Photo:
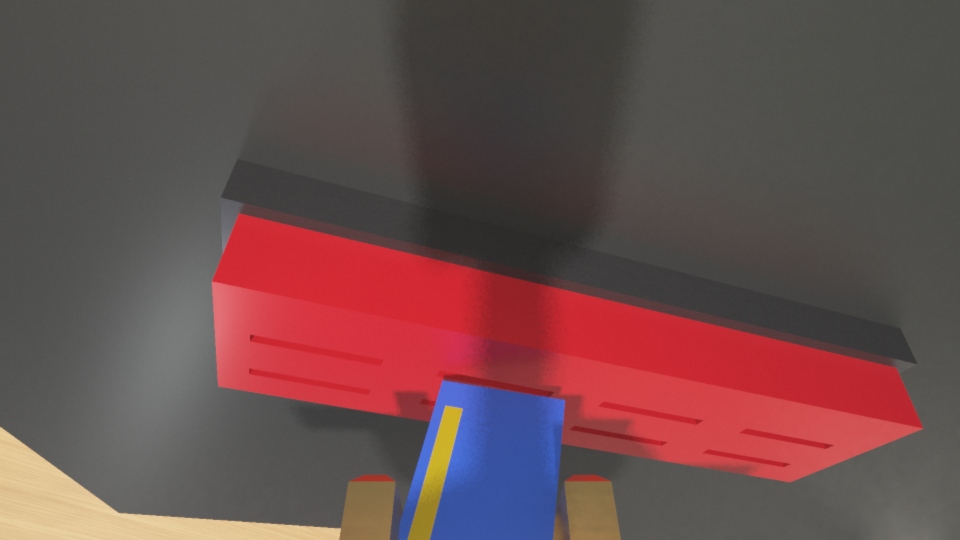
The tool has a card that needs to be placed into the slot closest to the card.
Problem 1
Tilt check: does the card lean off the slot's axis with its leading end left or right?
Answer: right
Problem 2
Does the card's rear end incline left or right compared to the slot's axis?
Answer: left
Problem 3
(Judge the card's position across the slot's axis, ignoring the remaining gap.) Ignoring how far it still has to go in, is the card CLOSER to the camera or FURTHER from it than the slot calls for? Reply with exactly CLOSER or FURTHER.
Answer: CLOSER
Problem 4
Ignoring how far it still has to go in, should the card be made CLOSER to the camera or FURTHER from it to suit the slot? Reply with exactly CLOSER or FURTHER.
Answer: FURTHER
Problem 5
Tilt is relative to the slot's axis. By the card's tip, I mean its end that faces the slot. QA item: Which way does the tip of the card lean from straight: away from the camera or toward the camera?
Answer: The tip leans 13.4° away from the camera.
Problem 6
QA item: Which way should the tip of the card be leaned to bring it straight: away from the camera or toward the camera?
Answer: The tip should be leaned 13.4° toward the camera.
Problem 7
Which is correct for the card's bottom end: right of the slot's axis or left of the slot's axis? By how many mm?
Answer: right, 1.3 mm
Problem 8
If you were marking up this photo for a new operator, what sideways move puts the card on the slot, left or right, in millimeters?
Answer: Left, 1.3 mm
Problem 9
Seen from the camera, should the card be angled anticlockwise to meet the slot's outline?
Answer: No
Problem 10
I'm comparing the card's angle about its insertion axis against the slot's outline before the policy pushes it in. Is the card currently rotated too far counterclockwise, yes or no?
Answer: Yes.
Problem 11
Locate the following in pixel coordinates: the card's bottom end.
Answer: [502, 392]
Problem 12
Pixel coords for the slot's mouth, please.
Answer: [496, 384]
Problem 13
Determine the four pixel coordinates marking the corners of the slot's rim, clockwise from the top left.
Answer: [439, 370], [554, 392], [549, 397], [436, 376]
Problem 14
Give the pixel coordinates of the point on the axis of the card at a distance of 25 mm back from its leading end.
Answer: [479, 513]
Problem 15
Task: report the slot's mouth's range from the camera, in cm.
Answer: 12.0 cm
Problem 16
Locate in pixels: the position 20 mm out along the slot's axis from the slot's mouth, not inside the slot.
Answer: [494, 484]
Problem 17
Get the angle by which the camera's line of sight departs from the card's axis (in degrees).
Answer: 51.3 degrees
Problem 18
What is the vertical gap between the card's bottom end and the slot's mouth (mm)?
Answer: 3.5 mm
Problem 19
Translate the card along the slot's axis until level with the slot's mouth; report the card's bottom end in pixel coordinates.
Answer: [503, 376]
